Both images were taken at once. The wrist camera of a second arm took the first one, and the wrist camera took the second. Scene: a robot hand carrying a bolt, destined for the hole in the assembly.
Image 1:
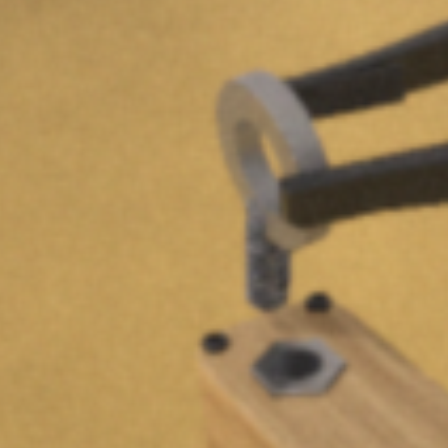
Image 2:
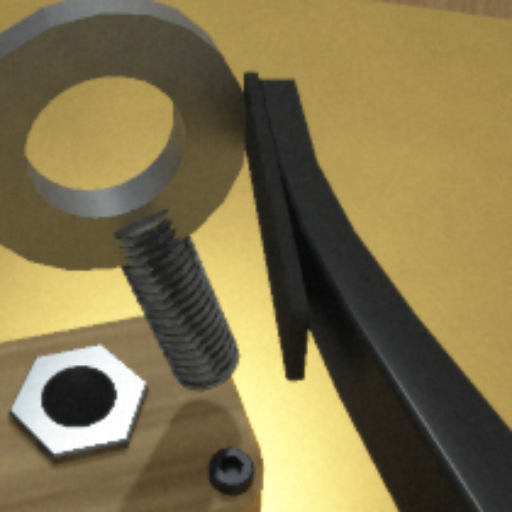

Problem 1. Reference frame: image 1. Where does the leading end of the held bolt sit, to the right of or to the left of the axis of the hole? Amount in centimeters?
0.53 cm left
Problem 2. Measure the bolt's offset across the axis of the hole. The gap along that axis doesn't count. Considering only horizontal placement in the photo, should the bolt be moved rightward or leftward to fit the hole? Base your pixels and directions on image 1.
It should be moved rightward.
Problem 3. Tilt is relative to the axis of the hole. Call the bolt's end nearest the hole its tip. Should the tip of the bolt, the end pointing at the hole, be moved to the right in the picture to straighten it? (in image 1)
Yes
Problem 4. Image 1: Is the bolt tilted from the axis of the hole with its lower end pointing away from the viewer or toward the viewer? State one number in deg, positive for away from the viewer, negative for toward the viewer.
18
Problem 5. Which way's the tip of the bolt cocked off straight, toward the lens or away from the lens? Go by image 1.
Away
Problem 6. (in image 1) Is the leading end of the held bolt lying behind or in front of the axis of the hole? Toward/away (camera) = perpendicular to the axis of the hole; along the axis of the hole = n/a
behind
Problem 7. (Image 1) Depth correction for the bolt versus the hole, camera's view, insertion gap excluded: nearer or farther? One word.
nearer
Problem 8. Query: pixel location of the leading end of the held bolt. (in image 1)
[267, 295]
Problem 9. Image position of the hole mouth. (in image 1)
[297, 363]
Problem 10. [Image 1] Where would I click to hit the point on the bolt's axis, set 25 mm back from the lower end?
[270, 216]
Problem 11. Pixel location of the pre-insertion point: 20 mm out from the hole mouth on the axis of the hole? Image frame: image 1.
[291, 280]
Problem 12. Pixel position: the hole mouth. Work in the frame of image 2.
[78, 396]
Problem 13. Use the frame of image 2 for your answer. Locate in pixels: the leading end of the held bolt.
[207, 363]
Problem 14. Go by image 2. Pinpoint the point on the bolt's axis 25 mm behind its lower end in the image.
[147, 233]
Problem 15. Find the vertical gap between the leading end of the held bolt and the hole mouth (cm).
0.57
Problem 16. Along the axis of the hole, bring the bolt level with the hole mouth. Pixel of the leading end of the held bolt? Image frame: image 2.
[206, 391]
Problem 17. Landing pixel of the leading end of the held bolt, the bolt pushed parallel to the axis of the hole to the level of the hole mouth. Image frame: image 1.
[268, 317]
